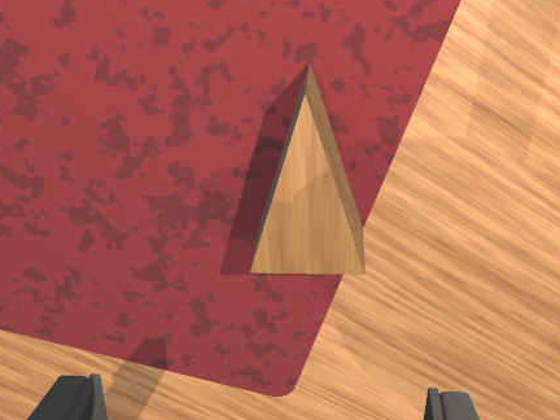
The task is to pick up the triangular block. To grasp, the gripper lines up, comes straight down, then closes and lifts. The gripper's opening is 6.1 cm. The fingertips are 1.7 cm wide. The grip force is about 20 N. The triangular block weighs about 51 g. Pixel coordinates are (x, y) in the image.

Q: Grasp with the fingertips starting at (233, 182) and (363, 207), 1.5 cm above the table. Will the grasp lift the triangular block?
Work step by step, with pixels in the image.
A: Way in: clear.
The fingers overlap it by 2.3 cm from their tips.
Width at the pads: 4.0 cm
Once gripped, the pads press on it about 15° from head-on.
Weight: about 51 g
Center of mass: (308, 196), 0.3 cm horizontally from the middle of where it's gripped
The pads can hold that.
Answer: Yes.
